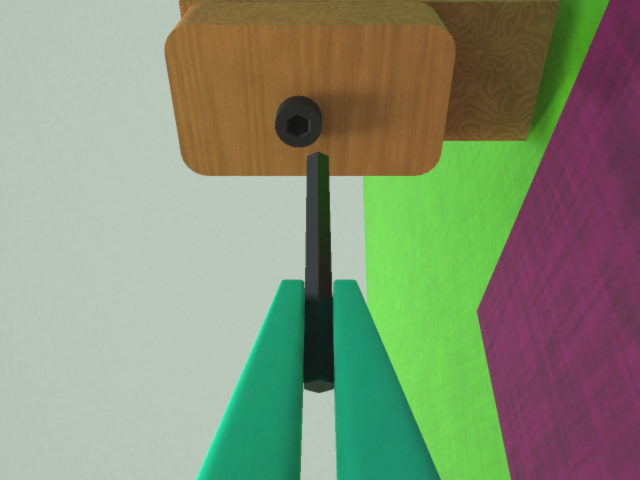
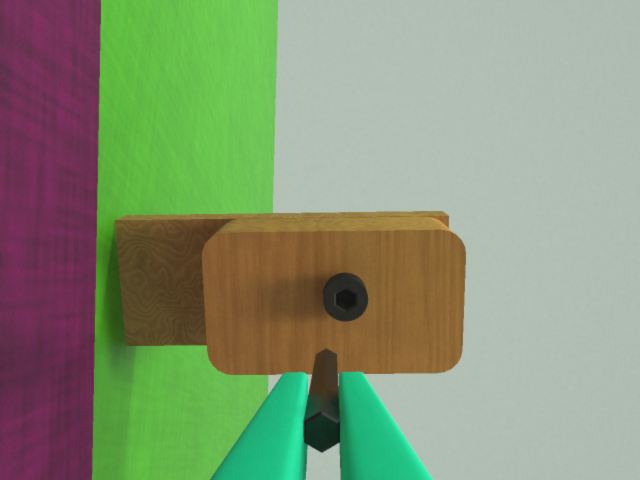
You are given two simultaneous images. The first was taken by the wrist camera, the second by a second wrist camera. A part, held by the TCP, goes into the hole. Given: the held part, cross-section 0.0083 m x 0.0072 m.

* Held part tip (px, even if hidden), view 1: (317, 160)
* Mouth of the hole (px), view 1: (298, 126)
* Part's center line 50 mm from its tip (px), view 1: (318, 283)
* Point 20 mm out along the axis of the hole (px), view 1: (296, 149)
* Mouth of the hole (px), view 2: (345, 299)
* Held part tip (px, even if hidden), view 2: (326, 360)
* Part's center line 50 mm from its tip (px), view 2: (324, 395)
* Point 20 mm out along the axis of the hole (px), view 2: (347, 315)
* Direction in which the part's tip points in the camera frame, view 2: [0.02, 0.04, 1.00]
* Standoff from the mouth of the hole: 43 mm
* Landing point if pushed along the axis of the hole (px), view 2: (326, 317)
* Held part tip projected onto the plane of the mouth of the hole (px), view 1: (318, 108)

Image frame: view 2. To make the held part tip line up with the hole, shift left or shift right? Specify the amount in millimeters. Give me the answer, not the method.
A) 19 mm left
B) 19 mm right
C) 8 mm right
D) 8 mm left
C

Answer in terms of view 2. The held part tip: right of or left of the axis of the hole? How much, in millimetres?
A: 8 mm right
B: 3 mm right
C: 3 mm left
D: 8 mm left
D

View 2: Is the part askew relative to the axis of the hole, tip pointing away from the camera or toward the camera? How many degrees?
Away, 14 degrees

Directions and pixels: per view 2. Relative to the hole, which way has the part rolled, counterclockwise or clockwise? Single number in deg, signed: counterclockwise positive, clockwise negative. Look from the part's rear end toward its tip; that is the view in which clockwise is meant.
0

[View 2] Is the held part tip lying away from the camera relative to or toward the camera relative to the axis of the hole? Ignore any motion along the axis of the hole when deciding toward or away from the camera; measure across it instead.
Away
